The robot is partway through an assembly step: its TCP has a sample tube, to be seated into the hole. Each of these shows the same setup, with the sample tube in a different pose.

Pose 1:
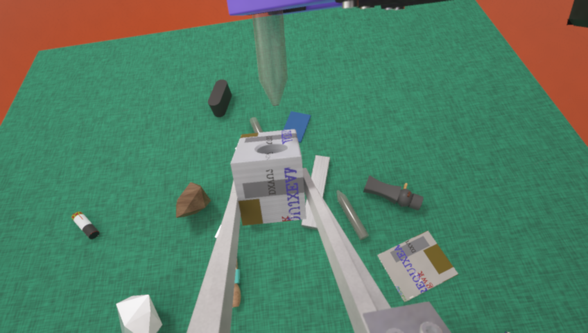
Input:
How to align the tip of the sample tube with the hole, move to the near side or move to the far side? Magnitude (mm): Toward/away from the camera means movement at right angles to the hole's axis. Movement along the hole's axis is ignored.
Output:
3 mm to the near side

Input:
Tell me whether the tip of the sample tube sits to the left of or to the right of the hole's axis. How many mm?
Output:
4 mm right

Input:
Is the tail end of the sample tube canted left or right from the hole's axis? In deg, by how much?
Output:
1 deg right

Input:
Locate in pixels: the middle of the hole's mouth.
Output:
(272, 147)

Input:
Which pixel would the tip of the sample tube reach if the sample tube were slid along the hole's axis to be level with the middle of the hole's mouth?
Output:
(280, 144)

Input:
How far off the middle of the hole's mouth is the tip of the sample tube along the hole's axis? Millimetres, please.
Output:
20 mm

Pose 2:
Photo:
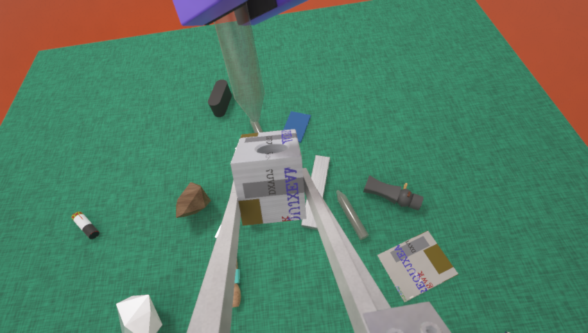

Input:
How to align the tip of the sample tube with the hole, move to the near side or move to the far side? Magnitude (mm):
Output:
4 mm to the far side

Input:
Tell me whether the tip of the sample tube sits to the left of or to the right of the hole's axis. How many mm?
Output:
6 mm left

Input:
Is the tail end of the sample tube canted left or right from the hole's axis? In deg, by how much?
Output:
5 deg left

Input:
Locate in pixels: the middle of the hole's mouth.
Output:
(272, 147)

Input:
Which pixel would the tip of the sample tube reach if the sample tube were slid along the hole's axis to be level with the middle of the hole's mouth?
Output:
(260, 151)

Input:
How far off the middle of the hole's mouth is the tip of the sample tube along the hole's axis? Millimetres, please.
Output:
16 mm

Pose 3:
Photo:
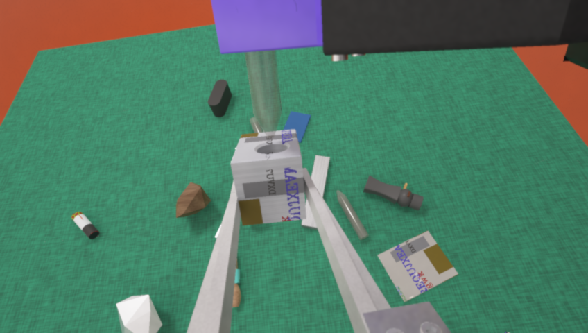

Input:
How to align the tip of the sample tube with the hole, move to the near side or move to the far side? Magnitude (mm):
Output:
0 mm

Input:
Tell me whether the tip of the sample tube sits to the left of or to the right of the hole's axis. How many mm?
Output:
0 mm

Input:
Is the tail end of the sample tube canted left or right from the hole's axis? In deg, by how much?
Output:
0 deg

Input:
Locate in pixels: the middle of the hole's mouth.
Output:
(272, 147)

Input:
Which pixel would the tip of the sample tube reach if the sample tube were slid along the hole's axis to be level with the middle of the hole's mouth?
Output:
(272, 147)

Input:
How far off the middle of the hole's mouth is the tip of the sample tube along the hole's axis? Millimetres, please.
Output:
5 mm
